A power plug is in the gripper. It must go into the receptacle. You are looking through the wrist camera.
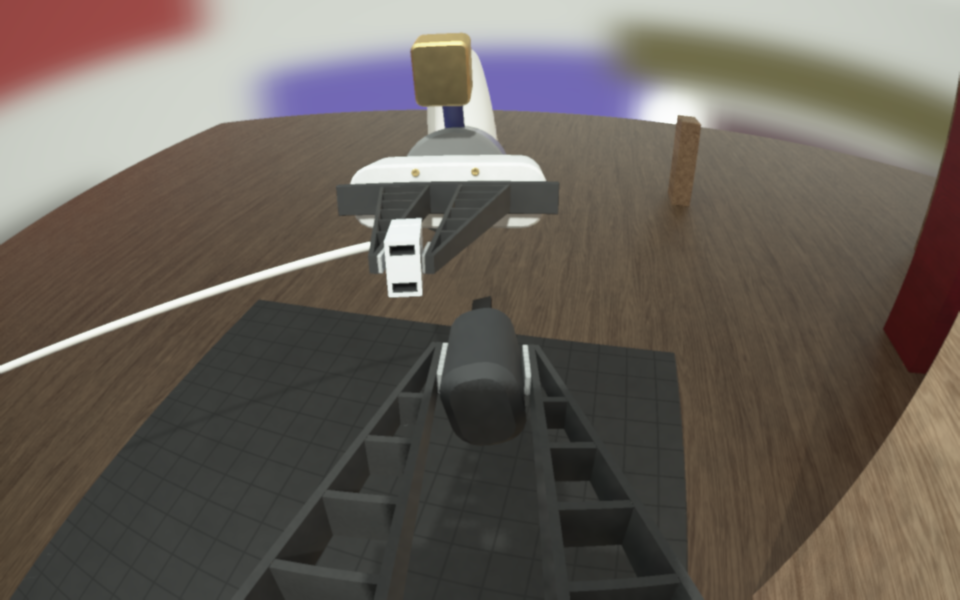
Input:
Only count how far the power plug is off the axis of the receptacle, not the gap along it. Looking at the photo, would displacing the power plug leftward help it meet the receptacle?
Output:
Yes
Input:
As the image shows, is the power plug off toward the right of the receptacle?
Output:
Yes
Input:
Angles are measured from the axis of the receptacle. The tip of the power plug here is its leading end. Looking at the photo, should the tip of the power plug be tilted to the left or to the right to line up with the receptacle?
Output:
To the left.
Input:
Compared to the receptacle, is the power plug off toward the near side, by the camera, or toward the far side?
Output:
Toward the far side, 18.4 mm.
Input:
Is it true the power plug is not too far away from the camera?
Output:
No
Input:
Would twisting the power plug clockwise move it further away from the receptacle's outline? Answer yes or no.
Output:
No
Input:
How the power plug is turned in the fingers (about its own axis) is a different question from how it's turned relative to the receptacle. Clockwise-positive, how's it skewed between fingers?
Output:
-16°
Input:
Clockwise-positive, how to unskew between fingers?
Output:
+16°
